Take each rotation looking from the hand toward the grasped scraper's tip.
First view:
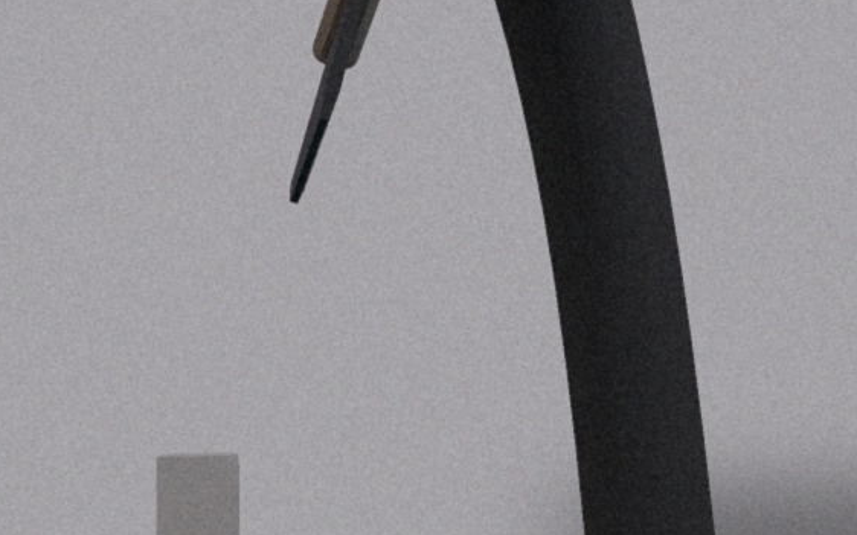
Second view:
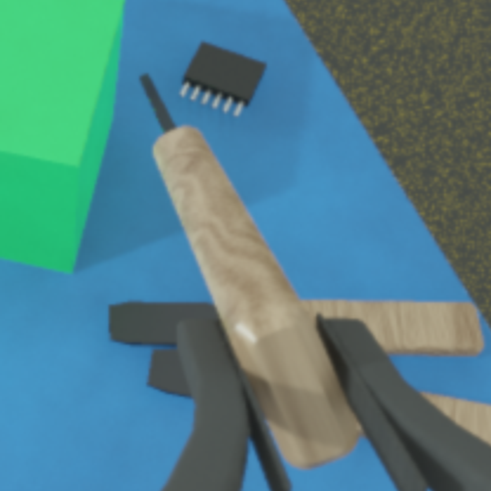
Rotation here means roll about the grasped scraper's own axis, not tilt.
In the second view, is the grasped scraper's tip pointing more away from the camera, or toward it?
Away
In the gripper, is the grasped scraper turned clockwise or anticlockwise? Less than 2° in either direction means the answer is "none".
Anticlockwise
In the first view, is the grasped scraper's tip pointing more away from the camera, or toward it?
Toward
